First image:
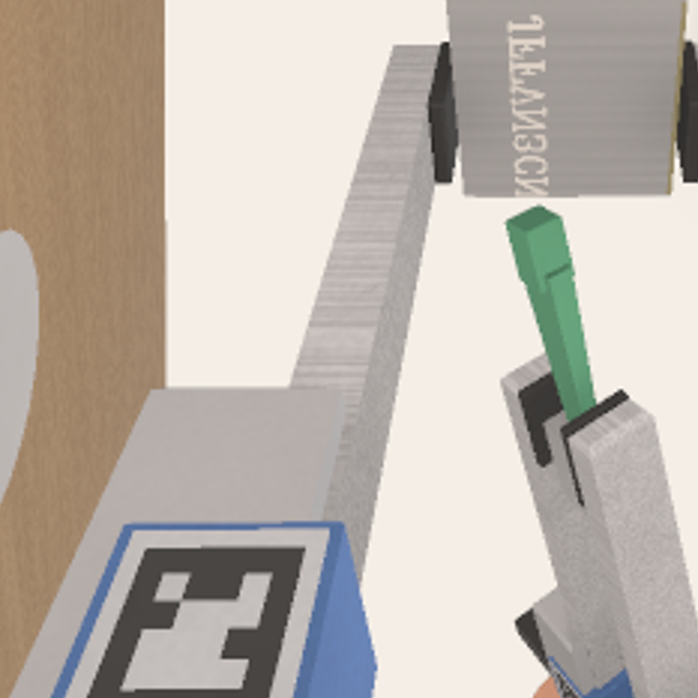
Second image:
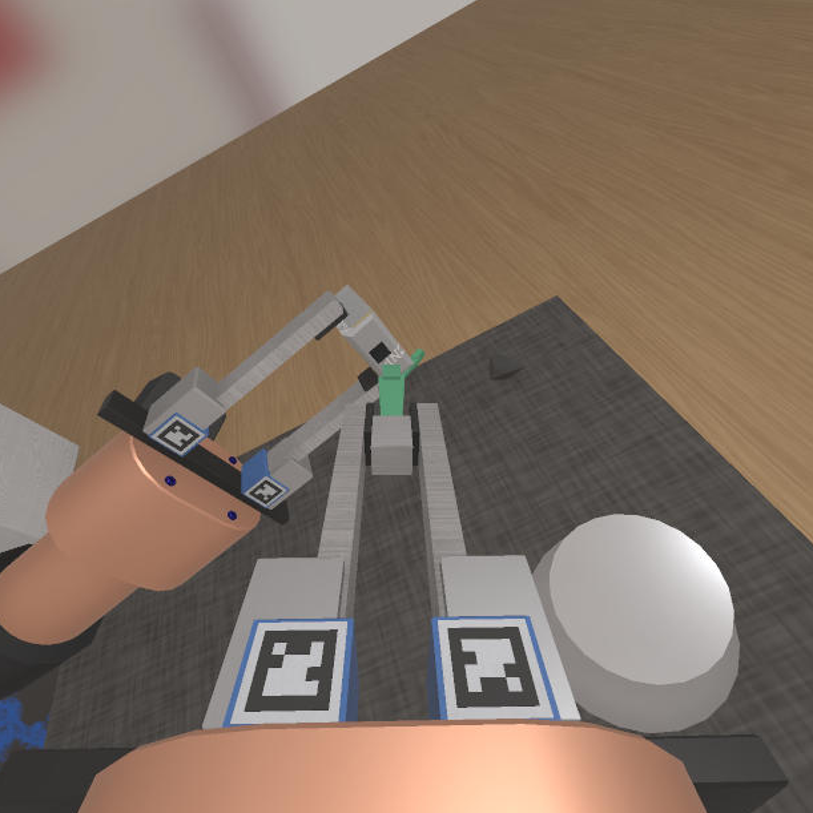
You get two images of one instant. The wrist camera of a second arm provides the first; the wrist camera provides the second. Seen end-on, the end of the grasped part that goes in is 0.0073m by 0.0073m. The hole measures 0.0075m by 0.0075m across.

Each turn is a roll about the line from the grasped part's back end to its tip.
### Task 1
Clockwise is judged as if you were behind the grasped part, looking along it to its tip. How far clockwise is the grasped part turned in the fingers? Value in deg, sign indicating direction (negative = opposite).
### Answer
0
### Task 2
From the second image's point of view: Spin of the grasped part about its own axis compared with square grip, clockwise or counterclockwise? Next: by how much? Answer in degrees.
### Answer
0 degrees
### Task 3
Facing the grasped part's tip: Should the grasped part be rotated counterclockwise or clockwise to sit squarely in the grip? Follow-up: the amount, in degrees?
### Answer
0 degrees
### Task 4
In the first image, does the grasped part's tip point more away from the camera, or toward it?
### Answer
toward
